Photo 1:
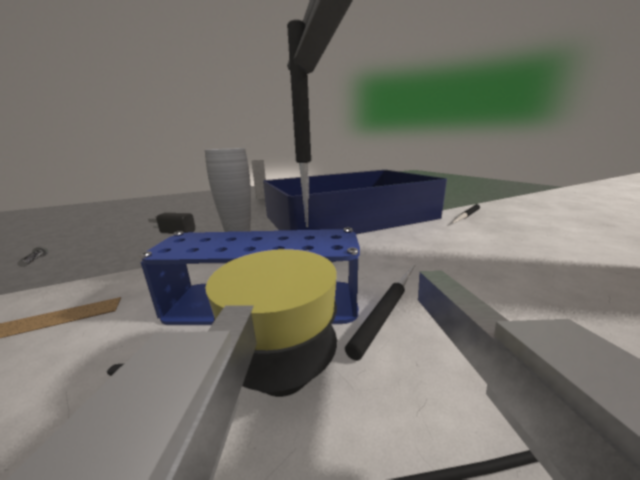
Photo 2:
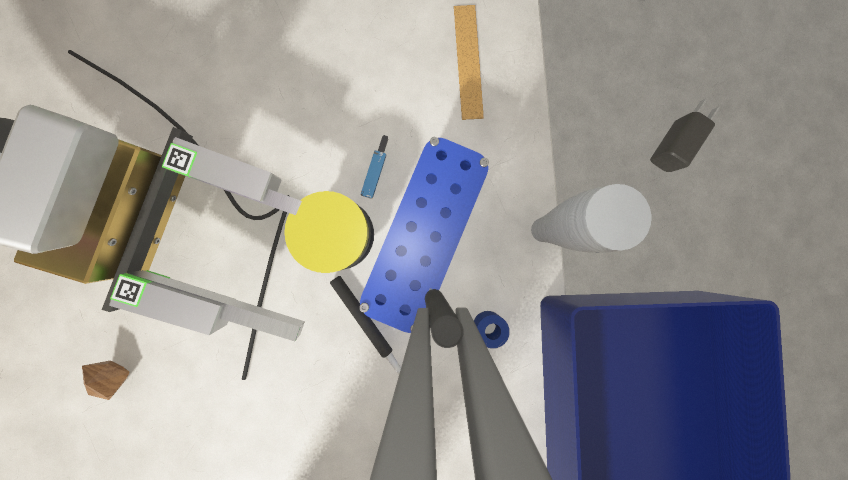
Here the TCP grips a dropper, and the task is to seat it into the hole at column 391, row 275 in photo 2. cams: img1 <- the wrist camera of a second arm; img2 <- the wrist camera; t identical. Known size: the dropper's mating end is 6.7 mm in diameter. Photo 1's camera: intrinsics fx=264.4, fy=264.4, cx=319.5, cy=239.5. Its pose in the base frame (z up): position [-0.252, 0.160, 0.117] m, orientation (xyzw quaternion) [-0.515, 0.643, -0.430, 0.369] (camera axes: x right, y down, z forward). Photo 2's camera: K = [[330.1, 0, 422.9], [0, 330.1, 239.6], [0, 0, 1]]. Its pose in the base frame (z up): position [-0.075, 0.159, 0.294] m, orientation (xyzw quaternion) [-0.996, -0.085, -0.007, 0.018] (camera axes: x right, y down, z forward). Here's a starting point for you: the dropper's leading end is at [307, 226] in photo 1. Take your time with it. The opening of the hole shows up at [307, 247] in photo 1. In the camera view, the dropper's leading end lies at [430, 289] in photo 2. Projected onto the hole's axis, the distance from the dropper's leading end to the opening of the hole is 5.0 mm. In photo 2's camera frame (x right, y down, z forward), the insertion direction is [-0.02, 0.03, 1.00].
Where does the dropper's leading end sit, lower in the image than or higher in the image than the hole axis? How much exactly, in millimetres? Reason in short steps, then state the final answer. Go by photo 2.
Tip at [430, 289], hole at [391, 275]
Gap along the axis ≈ 5.0 mm
Pushed straight in, it lands at [430, 288]
Its miss has a component of 13.0 px down in the image
Scale that way ≈ 1.37 px/mm
Offset = 13.0 / 1.37 = 9.5 mm
Answer: 9.5 mm lower
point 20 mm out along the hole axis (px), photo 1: [306, 218]
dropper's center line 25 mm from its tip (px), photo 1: [305, 193]
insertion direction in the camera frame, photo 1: [0.03, 0.93, 0.36]
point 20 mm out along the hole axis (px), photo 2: [388, 277]
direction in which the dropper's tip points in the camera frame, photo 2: [-0.03, 0.03, 1.00]
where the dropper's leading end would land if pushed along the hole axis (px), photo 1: [307, 232]

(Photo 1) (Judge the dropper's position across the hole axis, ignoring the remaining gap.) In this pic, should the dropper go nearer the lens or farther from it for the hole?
Nearer
